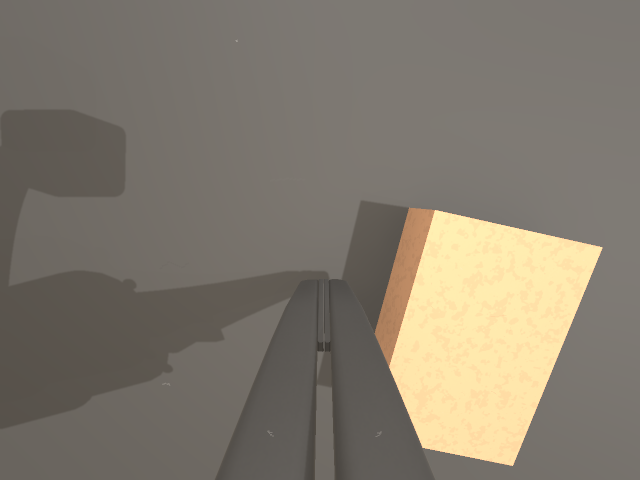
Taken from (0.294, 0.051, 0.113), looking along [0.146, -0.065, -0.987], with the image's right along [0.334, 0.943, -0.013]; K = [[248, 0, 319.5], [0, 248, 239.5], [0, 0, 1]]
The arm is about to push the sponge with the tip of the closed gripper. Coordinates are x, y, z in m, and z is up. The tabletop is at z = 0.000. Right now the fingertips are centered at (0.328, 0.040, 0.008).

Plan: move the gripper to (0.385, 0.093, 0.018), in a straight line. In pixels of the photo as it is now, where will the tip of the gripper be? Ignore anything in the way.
(487, 374)

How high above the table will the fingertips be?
0.018 m

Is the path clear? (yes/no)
no
